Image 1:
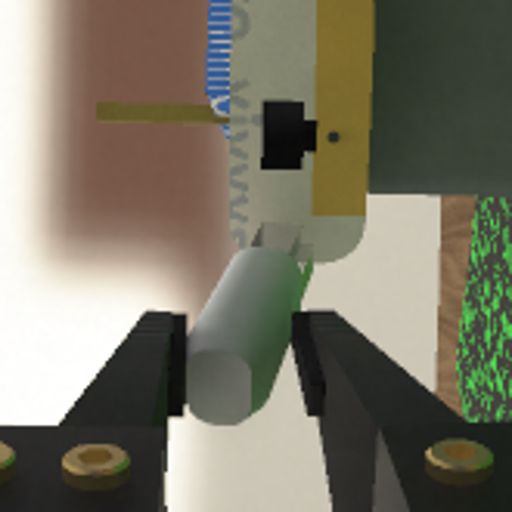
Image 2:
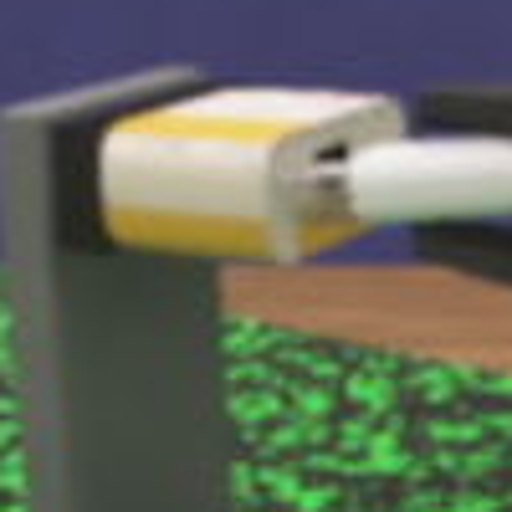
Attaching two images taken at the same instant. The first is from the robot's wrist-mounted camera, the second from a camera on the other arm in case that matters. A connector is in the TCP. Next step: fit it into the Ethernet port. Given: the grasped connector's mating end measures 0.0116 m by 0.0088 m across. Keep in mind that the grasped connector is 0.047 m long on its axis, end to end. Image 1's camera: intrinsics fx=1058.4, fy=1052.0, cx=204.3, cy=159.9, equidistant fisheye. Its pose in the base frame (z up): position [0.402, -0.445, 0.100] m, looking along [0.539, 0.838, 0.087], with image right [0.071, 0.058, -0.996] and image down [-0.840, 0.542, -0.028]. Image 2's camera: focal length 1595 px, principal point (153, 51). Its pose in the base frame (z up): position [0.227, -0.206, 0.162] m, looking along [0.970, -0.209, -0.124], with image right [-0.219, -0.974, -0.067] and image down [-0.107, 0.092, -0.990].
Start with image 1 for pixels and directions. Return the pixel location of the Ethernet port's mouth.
(282, 135)
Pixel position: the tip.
(281, 254)
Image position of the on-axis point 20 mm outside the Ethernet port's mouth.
(280, 169)
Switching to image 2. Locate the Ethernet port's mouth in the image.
(332, 164)
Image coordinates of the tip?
(297, 191)
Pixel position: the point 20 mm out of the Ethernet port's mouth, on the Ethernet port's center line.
(430, 171)
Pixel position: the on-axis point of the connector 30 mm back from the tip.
(452, 178)
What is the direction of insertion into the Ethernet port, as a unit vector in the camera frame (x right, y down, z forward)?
[-0.80, -0.02, 0.60]
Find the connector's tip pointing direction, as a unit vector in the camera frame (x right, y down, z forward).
[-0.77, 0.12, 0.62]
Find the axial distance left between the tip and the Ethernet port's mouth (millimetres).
5 mm
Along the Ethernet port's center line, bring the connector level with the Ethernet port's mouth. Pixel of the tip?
(275, 189)
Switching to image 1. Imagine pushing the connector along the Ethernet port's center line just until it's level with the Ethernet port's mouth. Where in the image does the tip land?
(282, 245)
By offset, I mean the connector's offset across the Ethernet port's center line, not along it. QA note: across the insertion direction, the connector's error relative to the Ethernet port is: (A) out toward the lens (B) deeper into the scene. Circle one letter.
B
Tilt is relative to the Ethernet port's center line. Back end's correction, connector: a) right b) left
a
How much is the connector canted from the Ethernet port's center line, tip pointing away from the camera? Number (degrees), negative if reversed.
-1
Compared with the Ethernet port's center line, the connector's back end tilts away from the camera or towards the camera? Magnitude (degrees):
Away, 1°
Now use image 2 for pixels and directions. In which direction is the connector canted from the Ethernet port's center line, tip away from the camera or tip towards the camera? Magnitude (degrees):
Away, 3°
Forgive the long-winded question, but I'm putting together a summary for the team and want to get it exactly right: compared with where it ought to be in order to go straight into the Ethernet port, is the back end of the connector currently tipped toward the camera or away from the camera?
Toward
